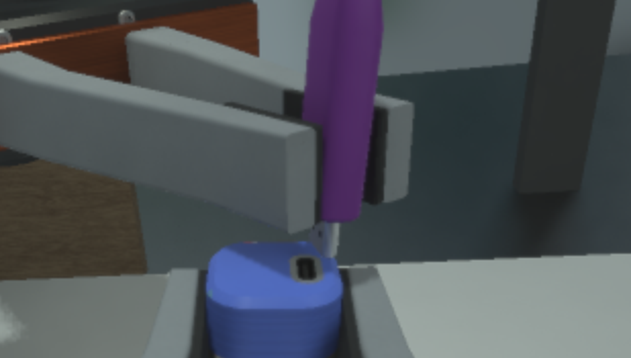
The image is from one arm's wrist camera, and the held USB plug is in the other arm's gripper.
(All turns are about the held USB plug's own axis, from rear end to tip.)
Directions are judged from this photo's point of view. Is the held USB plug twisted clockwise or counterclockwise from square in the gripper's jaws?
clockwise
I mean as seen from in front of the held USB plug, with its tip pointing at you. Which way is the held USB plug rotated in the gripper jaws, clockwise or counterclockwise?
counterclockwise
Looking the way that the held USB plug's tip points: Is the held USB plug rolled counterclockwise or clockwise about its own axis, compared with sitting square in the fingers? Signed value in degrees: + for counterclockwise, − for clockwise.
-21
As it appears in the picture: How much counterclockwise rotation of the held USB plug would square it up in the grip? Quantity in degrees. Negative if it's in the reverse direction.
21
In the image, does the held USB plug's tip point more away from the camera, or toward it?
away
